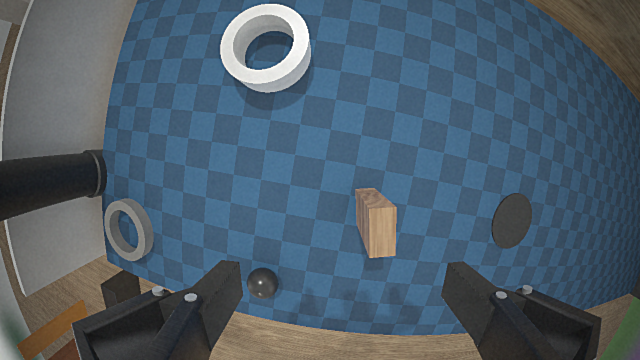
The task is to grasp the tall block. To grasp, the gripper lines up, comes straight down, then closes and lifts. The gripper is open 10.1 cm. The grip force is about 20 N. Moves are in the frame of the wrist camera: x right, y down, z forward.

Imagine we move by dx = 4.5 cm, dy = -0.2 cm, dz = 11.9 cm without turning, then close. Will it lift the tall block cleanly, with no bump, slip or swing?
Yes.

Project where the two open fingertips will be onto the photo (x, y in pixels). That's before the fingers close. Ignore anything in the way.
(327, 230) and (429, 229)

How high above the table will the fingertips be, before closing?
10.1 cm

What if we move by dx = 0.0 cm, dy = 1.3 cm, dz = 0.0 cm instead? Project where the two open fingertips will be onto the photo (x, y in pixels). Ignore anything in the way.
(244, 301) and (441, 301)

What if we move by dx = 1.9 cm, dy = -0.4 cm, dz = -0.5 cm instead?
(276, 278) and (480, 270)

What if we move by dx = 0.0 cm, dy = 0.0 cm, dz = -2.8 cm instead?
(221, 305) and (472, 303)

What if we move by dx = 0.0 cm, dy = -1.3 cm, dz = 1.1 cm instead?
(245, 248) and (437, 249)

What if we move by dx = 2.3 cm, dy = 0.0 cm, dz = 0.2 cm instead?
(288, 281) and (478, 273)

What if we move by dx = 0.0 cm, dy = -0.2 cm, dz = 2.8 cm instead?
(255, 258) and (424, 259)
